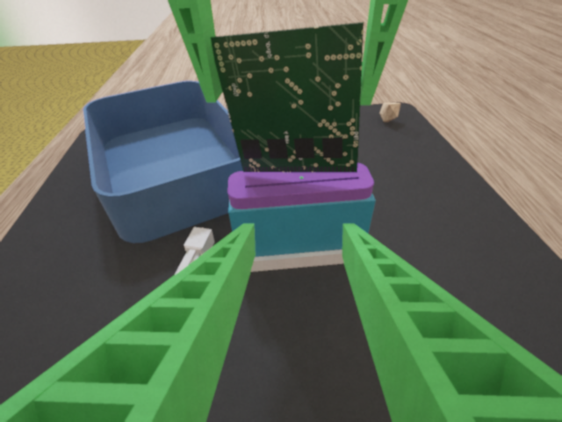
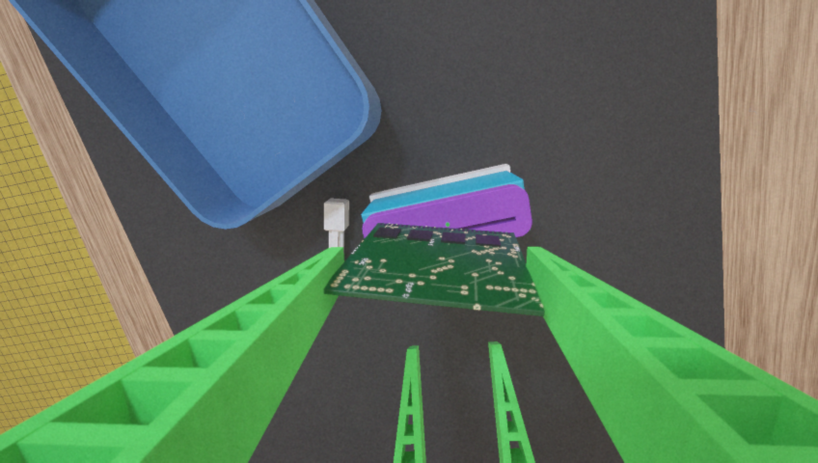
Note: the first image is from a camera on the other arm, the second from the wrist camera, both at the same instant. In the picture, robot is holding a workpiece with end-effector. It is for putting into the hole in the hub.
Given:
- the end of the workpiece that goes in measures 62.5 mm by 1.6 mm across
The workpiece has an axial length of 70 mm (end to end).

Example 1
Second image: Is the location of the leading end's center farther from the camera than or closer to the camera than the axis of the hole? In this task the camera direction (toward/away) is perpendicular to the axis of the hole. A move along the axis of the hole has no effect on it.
Closer
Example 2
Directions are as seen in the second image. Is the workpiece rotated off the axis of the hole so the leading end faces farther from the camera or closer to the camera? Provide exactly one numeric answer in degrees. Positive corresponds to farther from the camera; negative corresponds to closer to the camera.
-1
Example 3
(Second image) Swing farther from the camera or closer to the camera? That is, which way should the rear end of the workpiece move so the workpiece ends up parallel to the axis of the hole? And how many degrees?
1° closer
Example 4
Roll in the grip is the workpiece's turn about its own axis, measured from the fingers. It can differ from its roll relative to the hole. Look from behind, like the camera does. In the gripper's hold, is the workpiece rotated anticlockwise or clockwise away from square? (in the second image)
It's rotated clockwise by 3 degrees.
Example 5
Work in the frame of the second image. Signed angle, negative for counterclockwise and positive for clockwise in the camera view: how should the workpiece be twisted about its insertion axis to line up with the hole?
-15°
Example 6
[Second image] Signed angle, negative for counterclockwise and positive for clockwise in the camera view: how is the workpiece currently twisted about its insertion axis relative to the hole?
15°
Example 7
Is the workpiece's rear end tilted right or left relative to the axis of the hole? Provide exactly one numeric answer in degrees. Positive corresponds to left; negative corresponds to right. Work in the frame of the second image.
+6
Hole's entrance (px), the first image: (302, 182)
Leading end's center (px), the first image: (298, 171)
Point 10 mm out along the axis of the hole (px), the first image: (302, 167)
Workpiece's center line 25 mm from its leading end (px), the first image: (293, 130)
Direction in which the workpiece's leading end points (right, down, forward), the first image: [0.13, 0.72, 0.68]
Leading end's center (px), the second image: (444, 229)
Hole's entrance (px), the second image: (449, 231)
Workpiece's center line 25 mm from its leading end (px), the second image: (440, 247)
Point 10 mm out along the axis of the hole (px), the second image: (450, 238)
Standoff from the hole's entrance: 5 mm
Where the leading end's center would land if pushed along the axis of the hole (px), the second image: (443, 226)
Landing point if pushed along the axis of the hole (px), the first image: (298, 178)
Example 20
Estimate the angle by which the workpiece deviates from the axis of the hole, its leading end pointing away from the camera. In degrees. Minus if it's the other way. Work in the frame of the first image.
+1
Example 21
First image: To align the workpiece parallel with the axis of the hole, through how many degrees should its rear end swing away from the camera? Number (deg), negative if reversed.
+1
